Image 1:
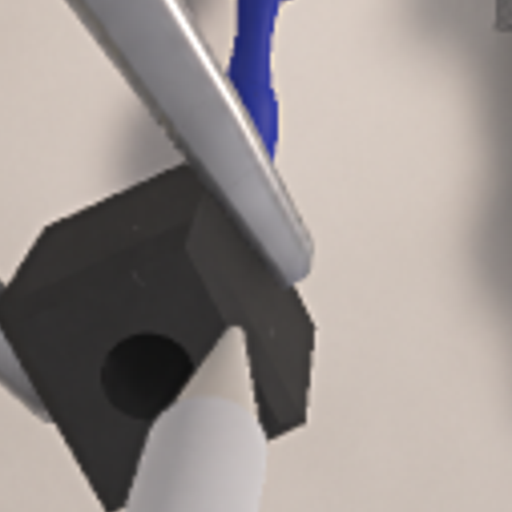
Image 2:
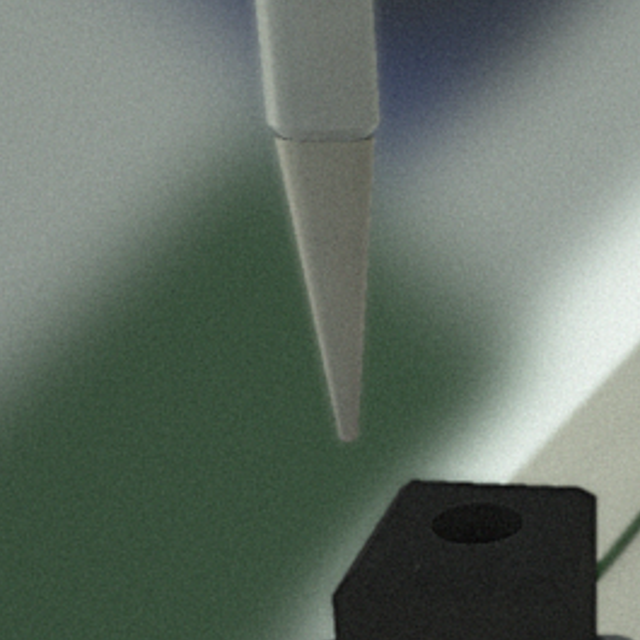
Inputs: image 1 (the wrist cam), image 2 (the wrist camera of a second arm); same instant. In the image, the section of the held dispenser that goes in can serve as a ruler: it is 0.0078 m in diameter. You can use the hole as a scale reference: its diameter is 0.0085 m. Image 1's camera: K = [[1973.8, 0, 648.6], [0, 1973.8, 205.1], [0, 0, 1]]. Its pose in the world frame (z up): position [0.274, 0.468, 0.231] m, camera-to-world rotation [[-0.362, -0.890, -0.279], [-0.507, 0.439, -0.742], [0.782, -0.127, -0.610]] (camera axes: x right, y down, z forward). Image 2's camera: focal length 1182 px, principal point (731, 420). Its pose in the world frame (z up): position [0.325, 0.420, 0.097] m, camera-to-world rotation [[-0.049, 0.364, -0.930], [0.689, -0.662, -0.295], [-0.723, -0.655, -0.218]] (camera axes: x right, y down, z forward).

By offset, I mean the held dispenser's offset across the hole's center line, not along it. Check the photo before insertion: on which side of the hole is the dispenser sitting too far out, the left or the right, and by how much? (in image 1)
The right, 6.1 mm
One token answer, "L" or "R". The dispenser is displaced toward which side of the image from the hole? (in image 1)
R
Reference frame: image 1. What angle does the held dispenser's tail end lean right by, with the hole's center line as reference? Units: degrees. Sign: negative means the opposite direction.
0
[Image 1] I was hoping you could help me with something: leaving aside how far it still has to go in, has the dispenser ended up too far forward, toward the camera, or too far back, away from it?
forward
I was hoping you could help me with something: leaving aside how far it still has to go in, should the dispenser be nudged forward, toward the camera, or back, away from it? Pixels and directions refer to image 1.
back
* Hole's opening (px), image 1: (148, 377)
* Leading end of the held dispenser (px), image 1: (234, 335)
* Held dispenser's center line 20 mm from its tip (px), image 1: (215, 416)
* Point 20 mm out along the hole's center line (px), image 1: (120, 458)
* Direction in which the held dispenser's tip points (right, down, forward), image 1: [-0.13, -0.25, 0.96]
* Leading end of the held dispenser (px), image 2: (348, 438)
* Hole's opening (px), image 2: (477, 523)
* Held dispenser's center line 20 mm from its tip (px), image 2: (331, 214)
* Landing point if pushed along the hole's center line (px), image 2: (355, 530)
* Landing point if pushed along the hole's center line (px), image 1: (241, 303)
